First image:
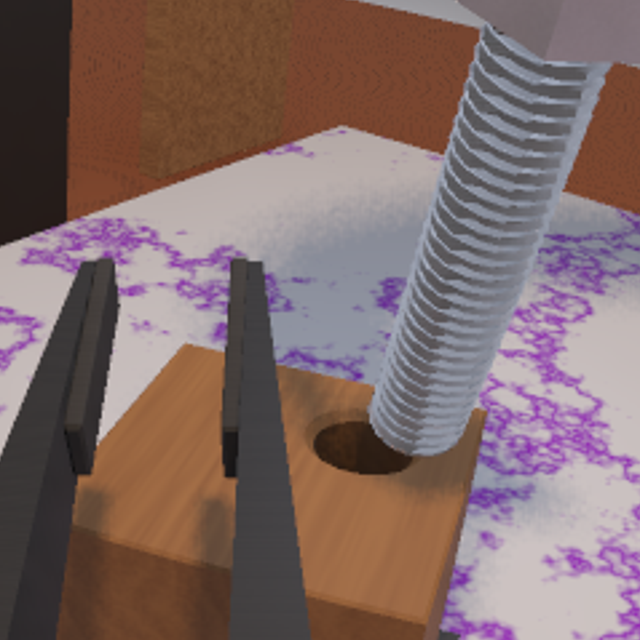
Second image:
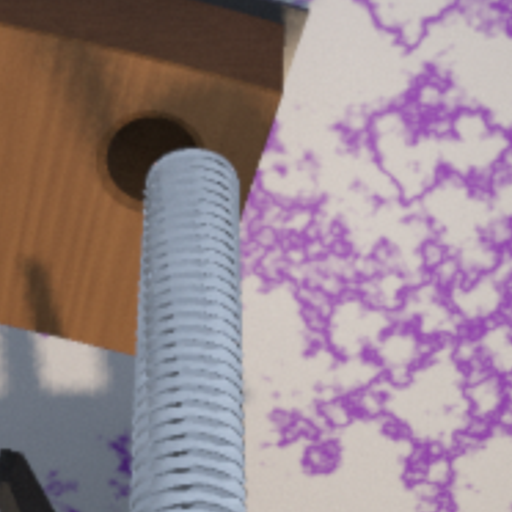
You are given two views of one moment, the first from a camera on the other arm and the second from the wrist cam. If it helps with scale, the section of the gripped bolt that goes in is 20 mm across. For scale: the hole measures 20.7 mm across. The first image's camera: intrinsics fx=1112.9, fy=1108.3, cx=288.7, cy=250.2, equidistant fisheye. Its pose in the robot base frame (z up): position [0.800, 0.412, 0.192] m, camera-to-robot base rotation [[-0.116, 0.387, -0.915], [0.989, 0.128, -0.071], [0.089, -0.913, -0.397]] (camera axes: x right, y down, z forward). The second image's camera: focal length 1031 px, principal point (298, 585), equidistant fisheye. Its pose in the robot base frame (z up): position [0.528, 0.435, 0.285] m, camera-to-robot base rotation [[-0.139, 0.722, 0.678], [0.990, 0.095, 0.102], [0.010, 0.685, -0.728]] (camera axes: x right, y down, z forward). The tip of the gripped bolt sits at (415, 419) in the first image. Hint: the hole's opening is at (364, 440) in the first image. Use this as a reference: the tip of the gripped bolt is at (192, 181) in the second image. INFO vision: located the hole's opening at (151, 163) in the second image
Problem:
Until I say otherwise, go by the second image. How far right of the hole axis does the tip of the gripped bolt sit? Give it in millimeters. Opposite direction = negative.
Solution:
+10
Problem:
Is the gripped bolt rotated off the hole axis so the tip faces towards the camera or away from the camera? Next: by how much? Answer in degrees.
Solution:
Towards, 19°
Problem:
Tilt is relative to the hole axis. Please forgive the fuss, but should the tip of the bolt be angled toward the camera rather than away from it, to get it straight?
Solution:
No
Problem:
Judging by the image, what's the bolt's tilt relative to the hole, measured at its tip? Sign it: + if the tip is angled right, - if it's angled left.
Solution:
-9°
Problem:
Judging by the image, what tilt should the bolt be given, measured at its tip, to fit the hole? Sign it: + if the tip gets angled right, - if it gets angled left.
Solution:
9°
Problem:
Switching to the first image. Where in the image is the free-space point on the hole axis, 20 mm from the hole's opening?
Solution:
(377, 355)
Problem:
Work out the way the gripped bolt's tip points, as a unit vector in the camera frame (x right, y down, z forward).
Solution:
[-0.13, 0.70, 0.70]
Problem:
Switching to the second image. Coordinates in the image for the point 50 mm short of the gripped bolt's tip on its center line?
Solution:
(189, 363)
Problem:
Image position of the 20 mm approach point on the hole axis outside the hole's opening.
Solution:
(140, 196)
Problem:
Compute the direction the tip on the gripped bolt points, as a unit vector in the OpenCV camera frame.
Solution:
[-0.05, -0.90, 0.43]
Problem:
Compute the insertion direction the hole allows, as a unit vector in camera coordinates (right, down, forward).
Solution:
[-0.01, -0.69, 0.73]
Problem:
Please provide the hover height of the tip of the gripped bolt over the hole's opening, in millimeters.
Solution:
7 mm
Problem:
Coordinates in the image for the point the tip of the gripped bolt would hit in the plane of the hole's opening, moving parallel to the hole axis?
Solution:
(195, 169)
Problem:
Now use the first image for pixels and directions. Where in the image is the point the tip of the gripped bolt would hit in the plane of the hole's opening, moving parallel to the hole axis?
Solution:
(411, 447)
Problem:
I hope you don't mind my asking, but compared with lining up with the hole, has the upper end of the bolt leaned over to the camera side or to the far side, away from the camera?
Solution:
Camera side
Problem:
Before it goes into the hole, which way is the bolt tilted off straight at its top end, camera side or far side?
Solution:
Camera side
